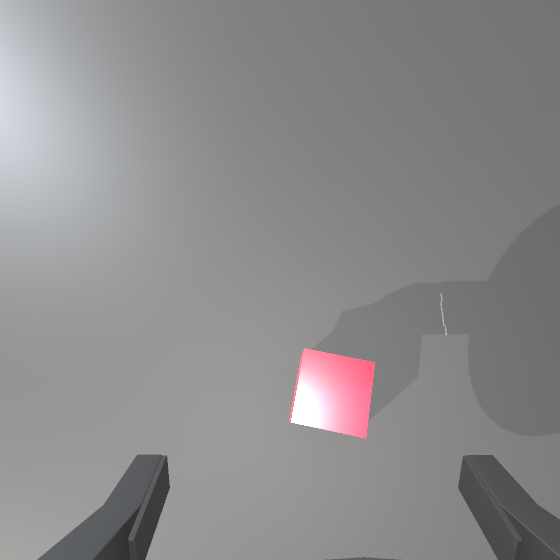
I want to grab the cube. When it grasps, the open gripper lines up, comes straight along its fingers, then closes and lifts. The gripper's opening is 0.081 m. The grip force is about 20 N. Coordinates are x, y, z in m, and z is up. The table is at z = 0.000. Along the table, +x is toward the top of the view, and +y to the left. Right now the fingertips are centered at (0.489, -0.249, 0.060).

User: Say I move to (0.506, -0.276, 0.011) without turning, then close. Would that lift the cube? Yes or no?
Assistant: Yes
